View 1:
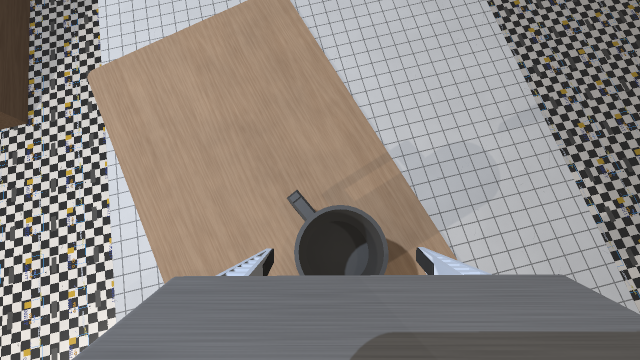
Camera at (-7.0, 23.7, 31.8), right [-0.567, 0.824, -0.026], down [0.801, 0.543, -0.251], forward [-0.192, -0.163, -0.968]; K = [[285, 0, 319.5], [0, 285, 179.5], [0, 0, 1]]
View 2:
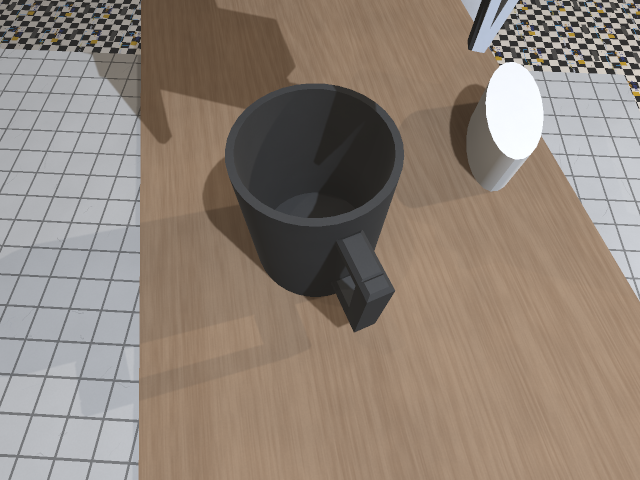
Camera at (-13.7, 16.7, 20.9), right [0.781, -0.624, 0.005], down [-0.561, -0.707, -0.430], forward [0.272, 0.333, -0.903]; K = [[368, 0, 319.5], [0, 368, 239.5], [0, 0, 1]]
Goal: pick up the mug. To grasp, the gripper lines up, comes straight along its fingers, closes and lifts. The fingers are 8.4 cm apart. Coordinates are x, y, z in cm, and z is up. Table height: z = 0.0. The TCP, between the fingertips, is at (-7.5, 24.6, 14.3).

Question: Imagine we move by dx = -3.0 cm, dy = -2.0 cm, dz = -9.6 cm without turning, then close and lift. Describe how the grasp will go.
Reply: It's held firmly, and lifts cleanly.
